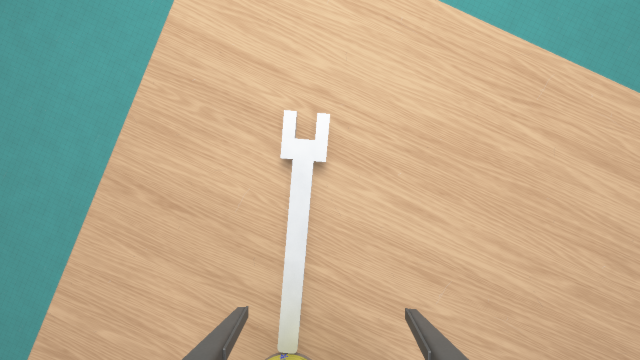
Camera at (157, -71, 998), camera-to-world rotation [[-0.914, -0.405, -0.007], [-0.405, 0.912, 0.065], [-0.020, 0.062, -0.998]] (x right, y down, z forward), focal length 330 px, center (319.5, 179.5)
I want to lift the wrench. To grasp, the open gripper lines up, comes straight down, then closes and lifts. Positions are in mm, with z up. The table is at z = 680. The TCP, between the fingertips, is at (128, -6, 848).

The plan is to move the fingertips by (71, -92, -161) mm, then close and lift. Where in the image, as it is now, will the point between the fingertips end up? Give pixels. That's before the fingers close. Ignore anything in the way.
(297, 114)

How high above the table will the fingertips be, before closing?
7 mm

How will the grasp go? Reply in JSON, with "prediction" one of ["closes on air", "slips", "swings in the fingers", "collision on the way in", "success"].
{"prediction": "swings in the fingers"}
